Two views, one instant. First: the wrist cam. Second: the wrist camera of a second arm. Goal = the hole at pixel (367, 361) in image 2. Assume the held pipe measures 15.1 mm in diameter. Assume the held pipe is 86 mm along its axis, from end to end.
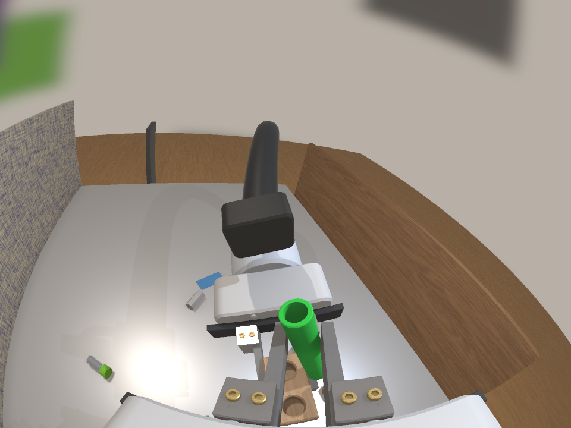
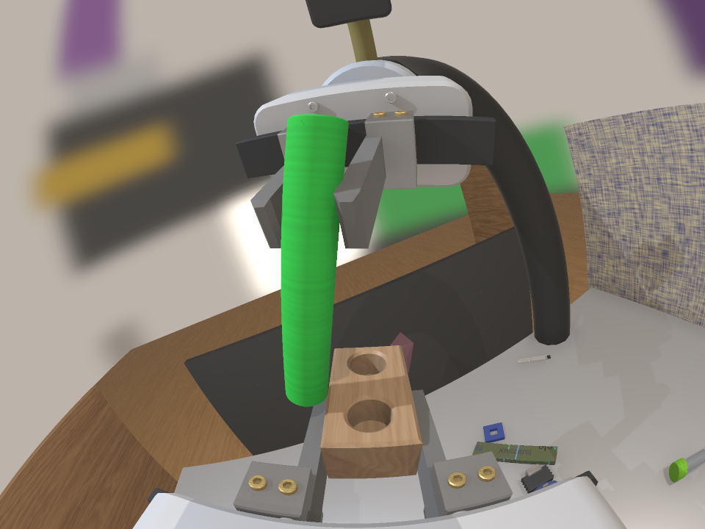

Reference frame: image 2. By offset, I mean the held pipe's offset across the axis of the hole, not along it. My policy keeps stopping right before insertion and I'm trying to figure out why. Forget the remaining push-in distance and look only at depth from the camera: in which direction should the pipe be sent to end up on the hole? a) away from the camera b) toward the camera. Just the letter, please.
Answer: a

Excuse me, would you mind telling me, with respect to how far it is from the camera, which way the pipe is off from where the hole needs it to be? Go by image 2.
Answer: Too near the camera

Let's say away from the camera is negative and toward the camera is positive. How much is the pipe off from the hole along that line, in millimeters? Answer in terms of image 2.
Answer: +19 mm

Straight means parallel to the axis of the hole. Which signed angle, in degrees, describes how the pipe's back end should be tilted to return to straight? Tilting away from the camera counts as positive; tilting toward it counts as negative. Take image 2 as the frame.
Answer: +3°

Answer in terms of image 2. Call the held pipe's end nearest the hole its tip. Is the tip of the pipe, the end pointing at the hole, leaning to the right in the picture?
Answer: No

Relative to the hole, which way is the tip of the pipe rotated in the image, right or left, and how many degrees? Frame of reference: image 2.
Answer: Left, 8 degrees

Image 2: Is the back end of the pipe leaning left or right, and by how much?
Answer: Right, 8°

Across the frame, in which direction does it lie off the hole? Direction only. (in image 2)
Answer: left
